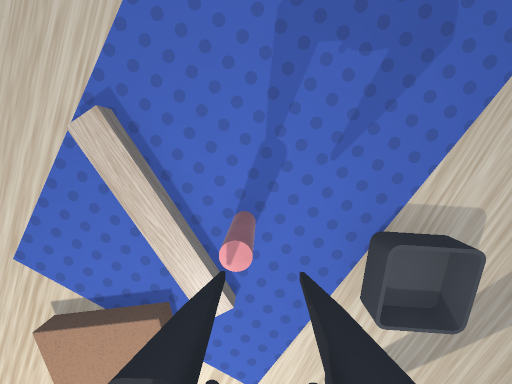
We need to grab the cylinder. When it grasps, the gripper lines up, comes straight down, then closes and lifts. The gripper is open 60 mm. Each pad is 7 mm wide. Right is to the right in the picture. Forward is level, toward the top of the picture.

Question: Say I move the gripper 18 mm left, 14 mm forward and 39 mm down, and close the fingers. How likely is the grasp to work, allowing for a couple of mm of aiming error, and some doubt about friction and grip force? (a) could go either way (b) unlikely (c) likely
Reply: c

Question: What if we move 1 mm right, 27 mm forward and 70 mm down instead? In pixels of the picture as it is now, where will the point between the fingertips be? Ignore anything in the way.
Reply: (263, 216)

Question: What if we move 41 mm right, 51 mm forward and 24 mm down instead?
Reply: (309, 207)

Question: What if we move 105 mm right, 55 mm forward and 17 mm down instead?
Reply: (390, 204)

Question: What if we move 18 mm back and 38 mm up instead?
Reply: (262, 333)

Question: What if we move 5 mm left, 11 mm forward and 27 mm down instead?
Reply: (256, 246)

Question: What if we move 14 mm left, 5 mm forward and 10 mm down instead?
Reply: (245, 262)

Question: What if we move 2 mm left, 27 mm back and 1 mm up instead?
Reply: (259, 304)

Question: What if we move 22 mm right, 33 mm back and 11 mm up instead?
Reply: (289, 321)
